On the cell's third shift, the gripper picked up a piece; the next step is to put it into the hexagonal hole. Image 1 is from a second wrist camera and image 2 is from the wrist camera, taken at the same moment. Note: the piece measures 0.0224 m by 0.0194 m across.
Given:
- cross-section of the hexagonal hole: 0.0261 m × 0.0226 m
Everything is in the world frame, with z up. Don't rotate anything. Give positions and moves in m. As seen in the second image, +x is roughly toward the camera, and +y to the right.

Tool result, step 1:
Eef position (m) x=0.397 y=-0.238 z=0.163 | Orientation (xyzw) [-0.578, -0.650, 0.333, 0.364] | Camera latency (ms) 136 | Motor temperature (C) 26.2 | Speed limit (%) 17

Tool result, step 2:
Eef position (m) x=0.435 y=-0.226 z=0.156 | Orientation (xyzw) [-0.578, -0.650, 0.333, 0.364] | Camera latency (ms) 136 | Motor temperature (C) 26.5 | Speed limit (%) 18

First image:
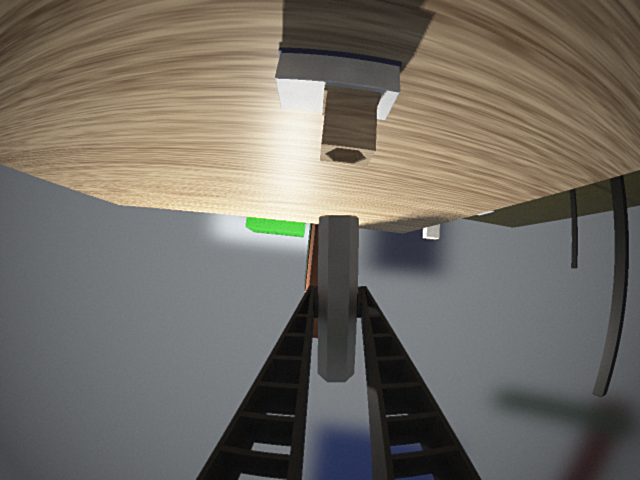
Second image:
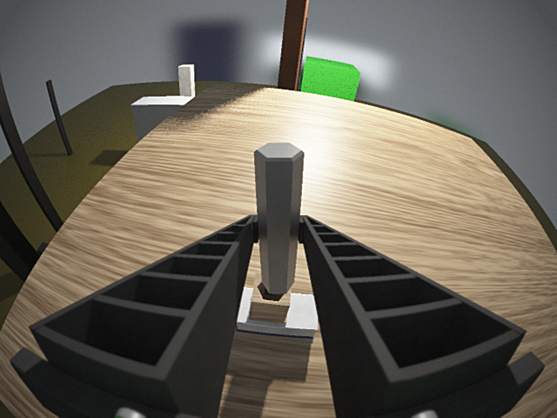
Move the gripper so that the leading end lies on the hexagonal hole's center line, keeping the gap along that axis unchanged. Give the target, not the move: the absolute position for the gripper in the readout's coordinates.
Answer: x=0.418 y=-0.229 z=0.156
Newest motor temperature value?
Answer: 26.5 C
